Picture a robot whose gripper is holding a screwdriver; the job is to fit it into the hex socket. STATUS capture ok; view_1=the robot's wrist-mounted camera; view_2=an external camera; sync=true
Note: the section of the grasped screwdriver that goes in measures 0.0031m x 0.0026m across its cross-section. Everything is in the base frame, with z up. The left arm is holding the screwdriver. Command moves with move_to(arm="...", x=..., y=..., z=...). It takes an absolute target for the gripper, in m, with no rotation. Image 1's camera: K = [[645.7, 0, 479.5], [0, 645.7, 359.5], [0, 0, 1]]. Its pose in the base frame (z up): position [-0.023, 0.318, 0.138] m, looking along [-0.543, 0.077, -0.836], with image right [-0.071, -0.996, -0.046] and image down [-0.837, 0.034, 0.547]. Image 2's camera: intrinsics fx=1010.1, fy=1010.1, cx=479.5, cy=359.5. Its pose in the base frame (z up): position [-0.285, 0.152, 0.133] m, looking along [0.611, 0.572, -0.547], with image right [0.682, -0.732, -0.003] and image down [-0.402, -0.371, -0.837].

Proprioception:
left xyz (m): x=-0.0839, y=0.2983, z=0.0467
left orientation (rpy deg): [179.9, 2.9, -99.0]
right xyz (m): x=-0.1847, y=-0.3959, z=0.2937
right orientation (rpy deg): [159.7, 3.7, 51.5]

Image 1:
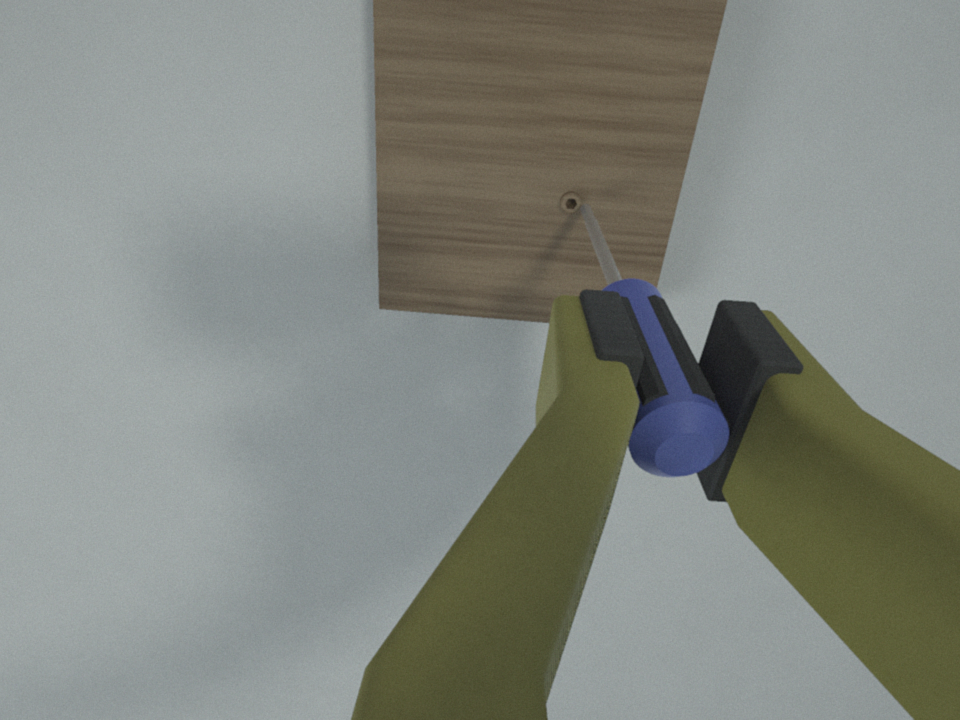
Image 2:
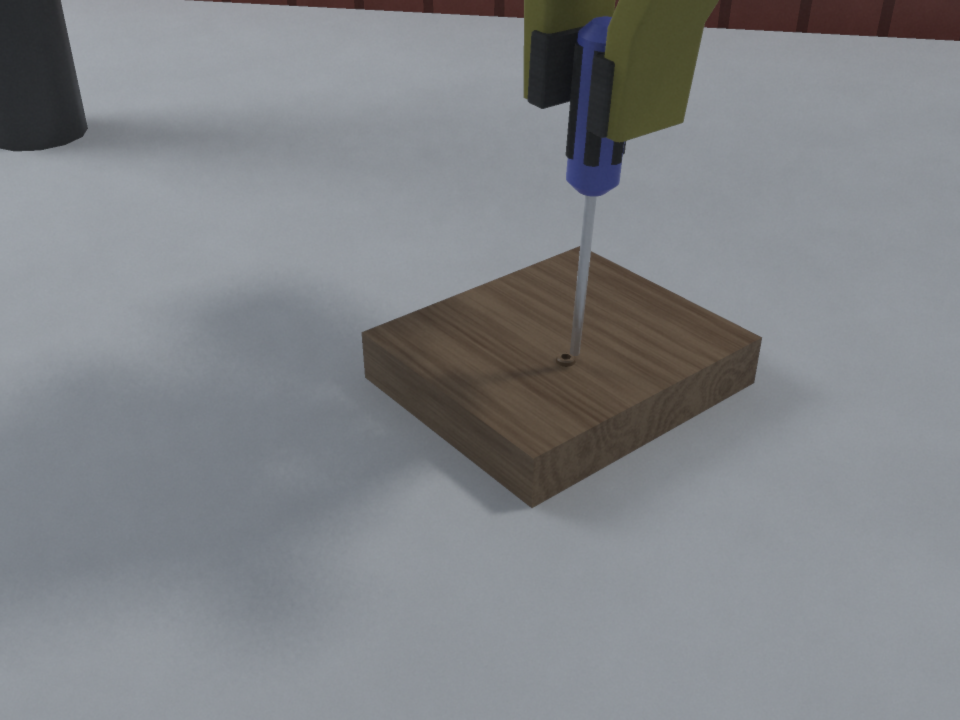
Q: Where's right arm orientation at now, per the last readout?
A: [159.7, 3.7, 51.5]
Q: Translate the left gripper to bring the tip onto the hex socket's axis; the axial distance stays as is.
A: move_to(arm="left", x=-0.0834, y=0.3019, z=0.0467)
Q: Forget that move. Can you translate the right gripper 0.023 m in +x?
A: move_to(arm="right", x=-0.1617, y=-0.3959, z=0.2937)
